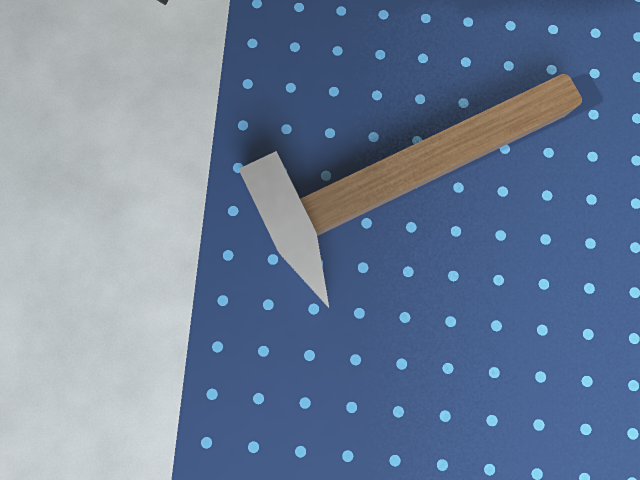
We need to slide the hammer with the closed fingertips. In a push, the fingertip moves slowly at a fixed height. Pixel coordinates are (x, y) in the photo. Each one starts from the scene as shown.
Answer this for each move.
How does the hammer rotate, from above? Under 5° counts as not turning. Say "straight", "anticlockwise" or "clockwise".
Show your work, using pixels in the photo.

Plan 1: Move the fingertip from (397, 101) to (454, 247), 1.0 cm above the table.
Center of mass: (304, 213)
Looking along the push, its line passes 7.7 cm left of the center of mass.
Pushing on the left turns it clockwise.
Answer: clockwise

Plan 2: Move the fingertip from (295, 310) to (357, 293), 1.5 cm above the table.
Center of mass: (304, 213)
Looking along the push, its line passes 5.3 cm right of the center of mass.
Pushing on the right turns it counterclockwise.
Answer: anticlockwise
